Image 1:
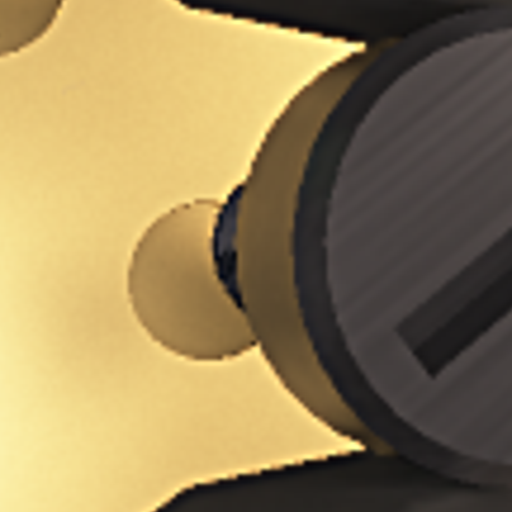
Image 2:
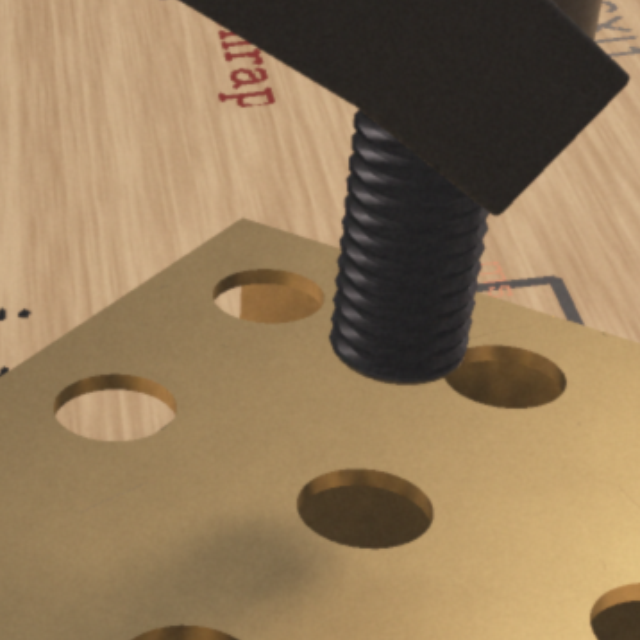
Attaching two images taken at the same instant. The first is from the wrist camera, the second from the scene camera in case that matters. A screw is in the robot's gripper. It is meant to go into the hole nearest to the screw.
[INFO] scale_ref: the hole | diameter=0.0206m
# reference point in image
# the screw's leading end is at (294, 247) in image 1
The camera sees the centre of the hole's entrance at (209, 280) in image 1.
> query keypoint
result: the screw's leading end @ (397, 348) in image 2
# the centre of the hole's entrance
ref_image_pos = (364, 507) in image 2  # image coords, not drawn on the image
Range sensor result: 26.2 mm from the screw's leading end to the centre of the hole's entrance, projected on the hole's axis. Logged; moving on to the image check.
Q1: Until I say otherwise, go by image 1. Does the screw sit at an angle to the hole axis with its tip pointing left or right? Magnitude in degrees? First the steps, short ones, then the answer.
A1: Tip at (294, 247)
50 mm back along its center line: (442, 247)
If it were straight, that would be at (445, 198)
The difference has a component of 2.2 px left
At about 10.51 px/mm, that's 2.2 / 10.51 = 0.2 mm
Its rear end leans asin(0.2 / 50) = 0° that way
Answer: 0°
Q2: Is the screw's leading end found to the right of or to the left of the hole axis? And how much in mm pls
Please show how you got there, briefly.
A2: Tip at (294, 247), hole at (209, 280)
Gap along the axis ≈ 26.2 mm
Pushed straight in, it lands at (239, 264)
Its miss has a component of 29.8 px right
Scale that way ≈ 7.68 px/mm
Offset = 29.8 / 7.68 = 3.9 mm
Answer: 3.9 mm right
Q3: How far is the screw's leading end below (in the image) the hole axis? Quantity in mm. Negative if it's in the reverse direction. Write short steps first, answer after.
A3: Tip at (294, 247), hole at (209, 280)
Gap along the axis ≈ 26.2 mm
Pushed straight in, it lands at (239, 264)
Its miss has a component of 17.3 px toward the top of the picture
Scale that way ≈ 7.69 px/mm
Offset = 17.3 / 7.69 = 2.2 mm
Answer: -2.2
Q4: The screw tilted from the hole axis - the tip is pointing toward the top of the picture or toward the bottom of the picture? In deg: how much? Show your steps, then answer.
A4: Tip at (294, 247)
50 mm back along its center line: (442, 247)
If it were straight, that would be at (445, 198)
The difference has a component of 48.3 px toward the bottom of the picture
At about 11.1 px/mm, that's 48.3 / 11.1 = 4.4 mm
Its rear end leans asin(4.4 / 50) = 5° that way, so its tip points toward the top of the picture
Answer: 5° up
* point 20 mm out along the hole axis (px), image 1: (247, 269)
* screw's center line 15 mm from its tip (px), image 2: (409, 260)
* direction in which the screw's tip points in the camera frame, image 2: [0.00, 0.81, 0.59]
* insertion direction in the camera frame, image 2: [0.01, 0.86, 0.51]
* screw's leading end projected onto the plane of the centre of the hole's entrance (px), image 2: (383, 495)
